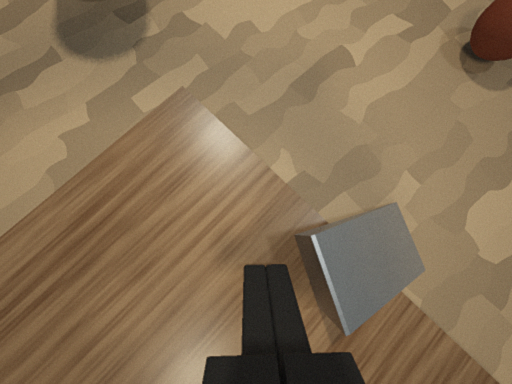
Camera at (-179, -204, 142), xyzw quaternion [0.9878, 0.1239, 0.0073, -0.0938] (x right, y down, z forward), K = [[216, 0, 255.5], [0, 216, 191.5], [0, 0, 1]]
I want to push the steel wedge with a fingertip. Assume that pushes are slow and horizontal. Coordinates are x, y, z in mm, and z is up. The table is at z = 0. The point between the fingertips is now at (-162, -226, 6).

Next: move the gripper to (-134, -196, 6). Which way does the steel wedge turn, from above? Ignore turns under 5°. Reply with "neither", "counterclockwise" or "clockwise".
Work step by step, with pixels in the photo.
The push goes from (265, 274) to (320, 237).
In the photo, it goes mostly right.
The center of mass is at (353, 259). Projected to the push's height, it's at (347, 258).
The push's line passes above the center of mass.
Pushing right, above the center of mass, turns it clockwise.
Answer: clockwise
